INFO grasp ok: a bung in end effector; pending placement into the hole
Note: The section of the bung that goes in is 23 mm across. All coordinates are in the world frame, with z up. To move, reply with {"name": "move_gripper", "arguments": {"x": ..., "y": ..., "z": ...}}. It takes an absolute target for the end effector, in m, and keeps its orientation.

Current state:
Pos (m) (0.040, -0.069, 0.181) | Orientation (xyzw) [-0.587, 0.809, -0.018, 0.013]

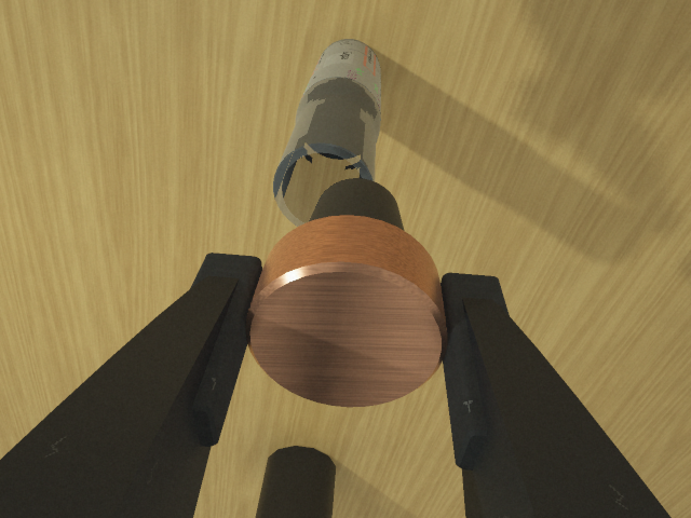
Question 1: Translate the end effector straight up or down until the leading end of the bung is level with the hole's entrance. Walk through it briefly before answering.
Now at (0.040, -0.069, 0.181)
Move by (0.000, 0.000, -0.026)
x: 0.040 + 0.000 = 0.040
y: -0.069 + 0.000 = -0.069
z: 0.181 - 0.026 = 0.155
Answer: {"name": "move_gripper", "arguments": {"x": 0.040, "y": -0.069, "z": 0.155}}
